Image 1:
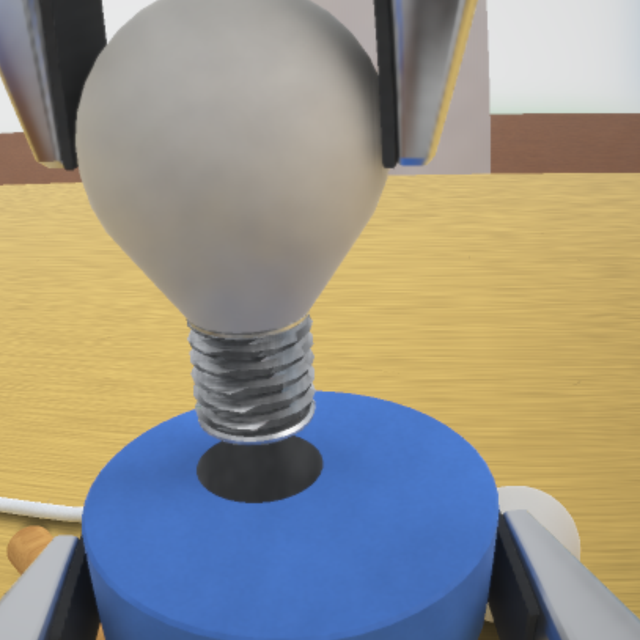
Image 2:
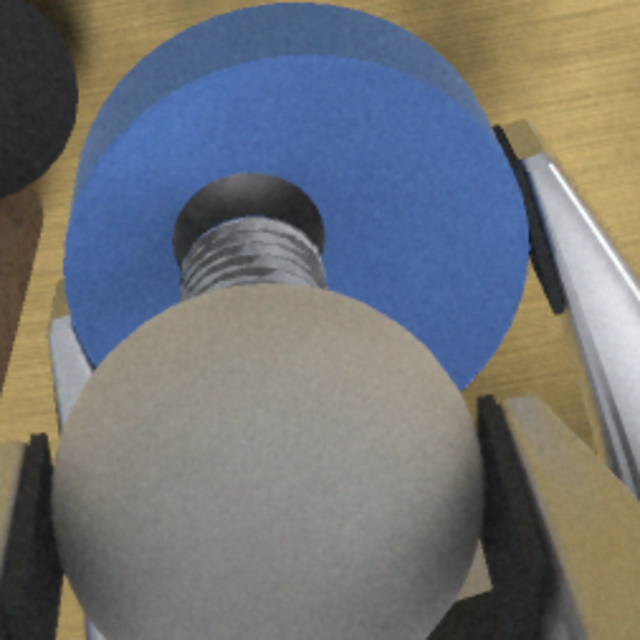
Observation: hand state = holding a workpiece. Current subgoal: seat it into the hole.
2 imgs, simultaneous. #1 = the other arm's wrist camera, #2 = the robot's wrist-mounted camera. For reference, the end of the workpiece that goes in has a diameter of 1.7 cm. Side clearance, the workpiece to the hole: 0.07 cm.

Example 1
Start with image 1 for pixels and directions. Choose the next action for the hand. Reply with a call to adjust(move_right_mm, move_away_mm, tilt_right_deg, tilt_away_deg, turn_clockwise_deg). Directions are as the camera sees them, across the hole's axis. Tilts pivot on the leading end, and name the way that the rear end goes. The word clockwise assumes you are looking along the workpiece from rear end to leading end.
adjust(0.0, 0.0, 0, 0, 0)
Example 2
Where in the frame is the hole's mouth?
x=259, y=465
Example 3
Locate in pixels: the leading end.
x=256, y=415
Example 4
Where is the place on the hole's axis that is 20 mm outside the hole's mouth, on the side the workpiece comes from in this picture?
x=250, y=342
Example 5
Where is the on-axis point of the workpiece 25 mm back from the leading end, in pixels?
x=243, y=247
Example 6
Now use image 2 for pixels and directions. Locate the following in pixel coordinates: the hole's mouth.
x=248, y=240
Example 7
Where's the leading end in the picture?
x=251, y=276
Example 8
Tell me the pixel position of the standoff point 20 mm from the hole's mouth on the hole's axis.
x=255, y=330
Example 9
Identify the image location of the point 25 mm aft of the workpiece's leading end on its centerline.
x=261, y=403
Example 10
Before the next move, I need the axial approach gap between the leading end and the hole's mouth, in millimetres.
8.5
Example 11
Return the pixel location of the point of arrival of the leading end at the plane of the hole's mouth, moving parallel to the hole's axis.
x=248, y=240
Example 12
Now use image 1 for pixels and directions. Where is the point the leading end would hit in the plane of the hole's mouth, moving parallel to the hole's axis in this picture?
x=259, y=465
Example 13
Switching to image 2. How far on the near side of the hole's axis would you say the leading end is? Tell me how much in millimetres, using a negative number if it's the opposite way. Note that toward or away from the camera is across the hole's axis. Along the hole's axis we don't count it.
0.0
